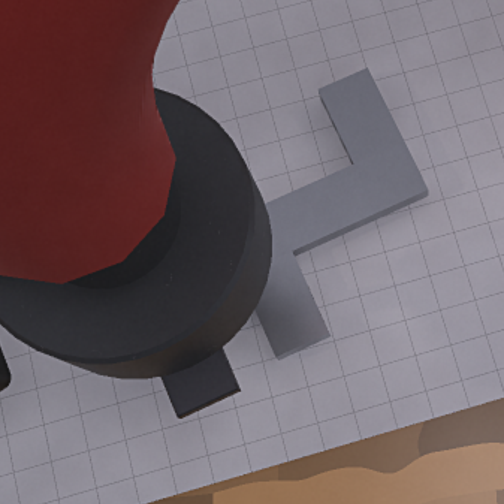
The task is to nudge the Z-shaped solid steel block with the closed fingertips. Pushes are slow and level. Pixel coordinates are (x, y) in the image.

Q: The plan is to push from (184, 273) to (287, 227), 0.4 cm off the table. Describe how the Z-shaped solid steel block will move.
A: It slides along with almost no turn.
